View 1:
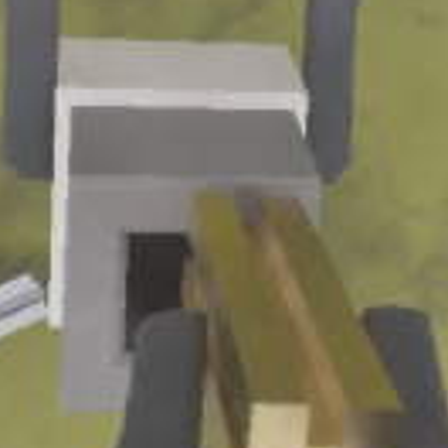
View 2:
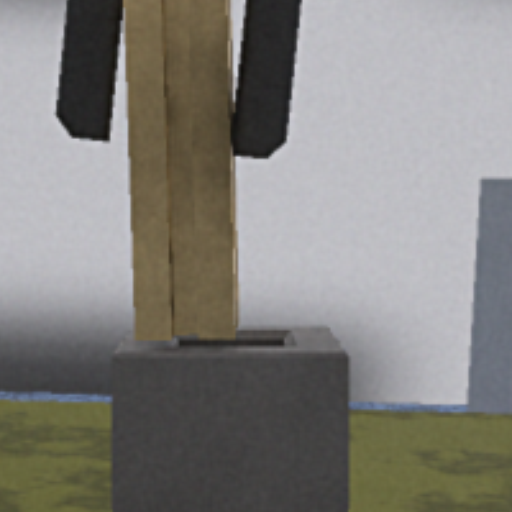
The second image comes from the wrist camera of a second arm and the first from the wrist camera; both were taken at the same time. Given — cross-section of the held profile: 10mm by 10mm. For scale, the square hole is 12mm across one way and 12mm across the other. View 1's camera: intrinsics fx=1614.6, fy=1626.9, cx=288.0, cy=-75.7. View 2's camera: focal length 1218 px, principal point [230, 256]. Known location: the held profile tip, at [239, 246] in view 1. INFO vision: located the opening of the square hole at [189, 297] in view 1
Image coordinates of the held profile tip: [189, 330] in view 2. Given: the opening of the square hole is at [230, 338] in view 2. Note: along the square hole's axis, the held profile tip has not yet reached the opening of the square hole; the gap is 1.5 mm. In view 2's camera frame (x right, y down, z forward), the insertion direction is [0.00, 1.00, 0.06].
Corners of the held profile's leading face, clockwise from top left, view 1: [191, 191], [298, 197], [287, 301], [180, 296]
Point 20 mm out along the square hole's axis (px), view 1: [204, 400]
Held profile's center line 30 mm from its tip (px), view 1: [287, 382]
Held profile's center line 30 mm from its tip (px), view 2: [180, 36]
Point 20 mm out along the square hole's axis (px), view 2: [230, 152]
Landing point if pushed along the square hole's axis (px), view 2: [189, 344]
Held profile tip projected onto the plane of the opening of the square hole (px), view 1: [238, 240]
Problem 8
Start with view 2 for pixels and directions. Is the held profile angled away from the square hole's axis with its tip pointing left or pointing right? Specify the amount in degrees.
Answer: Right, 1°
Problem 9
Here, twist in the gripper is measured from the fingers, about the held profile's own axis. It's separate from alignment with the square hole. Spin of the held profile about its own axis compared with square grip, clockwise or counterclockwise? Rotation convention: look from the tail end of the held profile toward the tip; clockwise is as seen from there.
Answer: Clockwise
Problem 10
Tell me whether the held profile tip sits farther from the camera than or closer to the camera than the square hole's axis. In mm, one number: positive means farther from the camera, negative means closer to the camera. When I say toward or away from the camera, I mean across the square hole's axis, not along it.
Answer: -6
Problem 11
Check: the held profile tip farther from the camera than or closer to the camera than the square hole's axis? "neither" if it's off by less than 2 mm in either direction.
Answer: Closer
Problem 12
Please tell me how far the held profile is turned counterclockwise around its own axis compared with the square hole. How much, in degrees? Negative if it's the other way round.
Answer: -3
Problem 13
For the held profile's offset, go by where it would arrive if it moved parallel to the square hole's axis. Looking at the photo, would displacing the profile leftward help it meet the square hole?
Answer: No
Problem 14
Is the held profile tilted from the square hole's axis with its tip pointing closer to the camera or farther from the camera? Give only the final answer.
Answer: Farther
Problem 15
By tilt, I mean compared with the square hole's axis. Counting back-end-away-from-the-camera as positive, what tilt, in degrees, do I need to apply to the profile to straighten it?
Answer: 3 degrees
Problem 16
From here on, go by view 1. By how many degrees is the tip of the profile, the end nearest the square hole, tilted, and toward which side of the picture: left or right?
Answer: 2° to the left
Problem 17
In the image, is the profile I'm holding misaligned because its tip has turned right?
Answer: No
